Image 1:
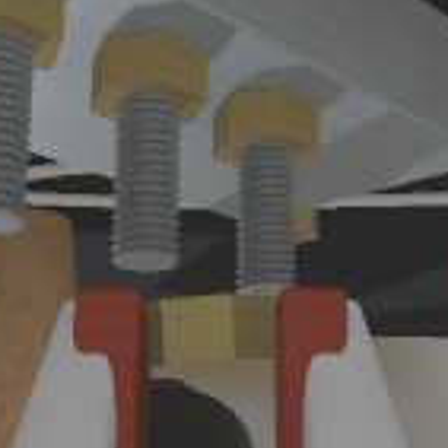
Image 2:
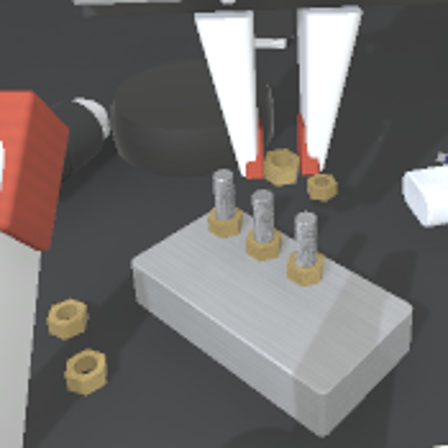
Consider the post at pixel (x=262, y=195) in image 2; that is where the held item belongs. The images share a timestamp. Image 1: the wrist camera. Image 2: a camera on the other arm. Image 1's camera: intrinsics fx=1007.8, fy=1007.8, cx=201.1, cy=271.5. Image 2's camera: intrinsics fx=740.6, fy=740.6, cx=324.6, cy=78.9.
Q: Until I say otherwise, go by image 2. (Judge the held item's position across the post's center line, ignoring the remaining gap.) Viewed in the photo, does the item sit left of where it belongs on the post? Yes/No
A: No

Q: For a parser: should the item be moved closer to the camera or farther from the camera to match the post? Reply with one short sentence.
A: It should be moved closer to the camera.

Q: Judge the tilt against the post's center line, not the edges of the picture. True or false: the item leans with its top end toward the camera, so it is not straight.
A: True

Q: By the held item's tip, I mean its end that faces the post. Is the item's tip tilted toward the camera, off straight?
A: No.

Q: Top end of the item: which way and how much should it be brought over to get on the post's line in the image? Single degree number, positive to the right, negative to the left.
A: -5°
